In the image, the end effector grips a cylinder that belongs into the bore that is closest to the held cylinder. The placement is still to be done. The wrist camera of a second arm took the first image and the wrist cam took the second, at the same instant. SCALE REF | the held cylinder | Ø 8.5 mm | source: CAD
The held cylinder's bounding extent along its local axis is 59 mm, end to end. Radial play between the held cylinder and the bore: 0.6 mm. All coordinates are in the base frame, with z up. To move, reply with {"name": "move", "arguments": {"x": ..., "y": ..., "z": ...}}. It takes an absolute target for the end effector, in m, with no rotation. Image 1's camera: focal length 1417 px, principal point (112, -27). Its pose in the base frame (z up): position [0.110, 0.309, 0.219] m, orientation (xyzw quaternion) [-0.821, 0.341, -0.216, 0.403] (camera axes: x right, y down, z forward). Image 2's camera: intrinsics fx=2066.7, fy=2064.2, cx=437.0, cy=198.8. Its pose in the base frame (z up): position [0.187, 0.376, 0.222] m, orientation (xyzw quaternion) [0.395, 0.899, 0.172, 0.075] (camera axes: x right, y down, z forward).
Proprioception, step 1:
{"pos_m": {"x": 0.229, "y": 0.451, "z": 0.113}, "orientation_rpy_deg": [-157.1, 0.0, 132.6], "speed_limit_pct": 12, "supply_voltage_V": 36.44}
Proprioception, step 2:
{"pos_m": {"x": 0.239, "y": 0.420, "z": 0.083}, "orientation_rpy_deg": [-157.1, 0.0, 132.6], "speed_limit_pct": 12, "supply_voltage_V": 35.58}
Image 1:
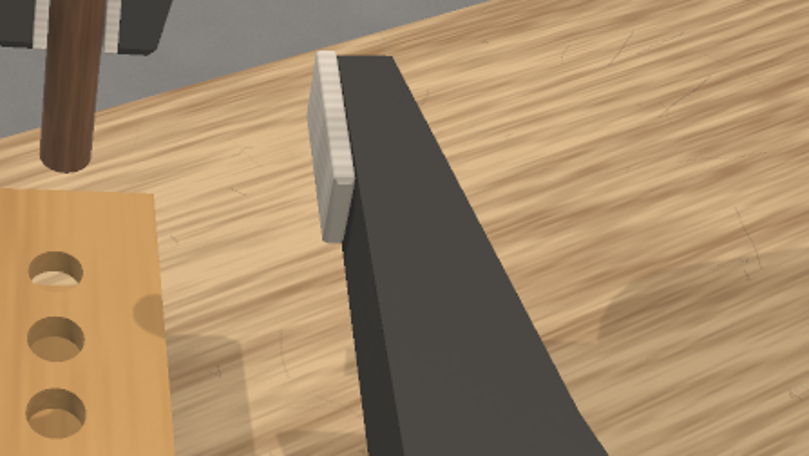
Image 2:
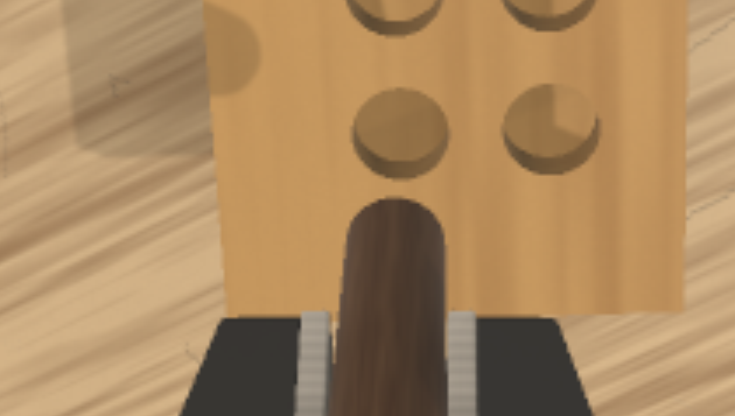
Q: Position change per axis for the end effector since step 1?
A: {"x": 0.010, "y": -0.031, "z": -0.030}

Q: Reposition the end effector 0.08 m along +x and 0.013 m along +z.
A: {"name": "move", "arguments": {"x": 0.319, "y": 0.420, "z": 0.096}}

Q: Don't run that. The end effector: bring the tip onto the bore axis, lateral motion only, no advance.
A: {"name": "move", "arguments": {"x": 0.239, "y": 0.420, "z": 0.083}}

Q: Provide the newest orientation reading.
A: [-157.1, 0.0, 132.6]
